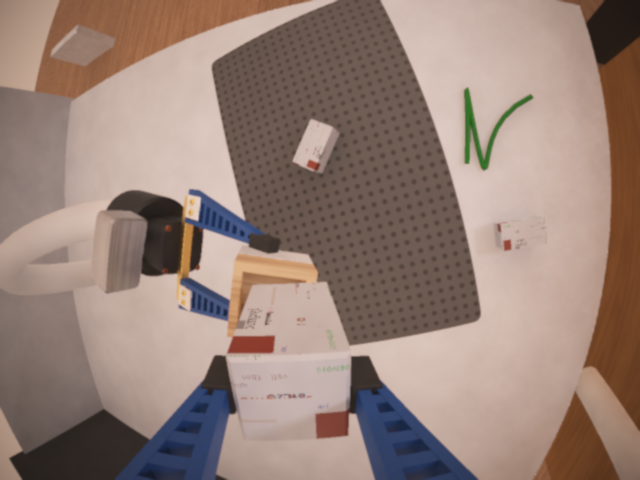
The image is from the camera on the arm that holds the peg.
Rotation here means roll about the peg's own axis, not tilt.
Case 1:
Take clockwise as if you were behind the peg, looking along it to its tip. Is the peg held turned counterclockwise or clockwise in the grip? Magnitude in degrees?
counterclockwise, 3 degrees
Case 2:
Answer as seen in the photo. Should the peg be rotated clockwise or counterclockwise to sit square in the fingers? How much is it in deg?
clockwise, 3 degrees
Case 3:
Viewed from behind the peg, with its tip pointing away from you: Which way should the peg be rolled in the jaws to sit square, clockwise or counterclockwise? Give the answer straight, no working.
clockwise
